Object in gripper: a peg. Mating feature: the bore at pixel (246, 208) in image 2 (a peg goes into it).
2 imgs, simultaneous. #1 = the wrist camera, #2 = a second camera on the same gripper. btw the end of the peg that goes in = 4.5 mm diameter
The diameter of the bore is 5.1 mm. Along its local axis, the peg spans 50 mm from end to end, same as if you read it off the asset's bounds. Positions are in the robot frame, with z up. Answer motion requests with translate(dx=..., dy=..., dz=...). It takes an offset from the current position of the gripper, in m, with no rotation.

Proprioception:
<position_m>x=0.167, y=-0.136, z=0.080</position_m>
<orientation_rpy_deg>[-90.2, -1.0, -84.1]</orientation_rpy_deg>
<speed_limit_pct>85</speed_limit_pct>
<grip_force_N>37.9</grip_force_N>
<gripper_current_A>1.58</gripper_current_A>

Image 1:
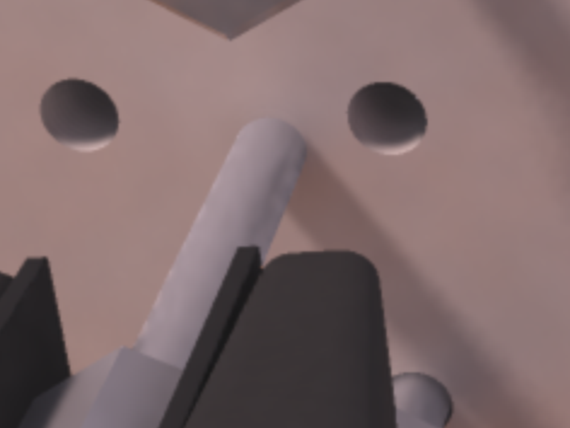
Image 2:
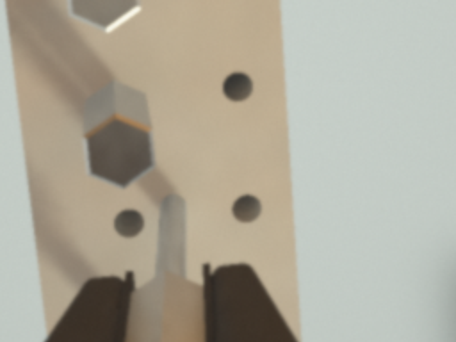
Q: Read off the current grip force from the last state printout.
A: 37.9 N

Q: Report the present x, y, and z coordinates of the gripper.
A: x=0.167, y=-0.136, z=0.080
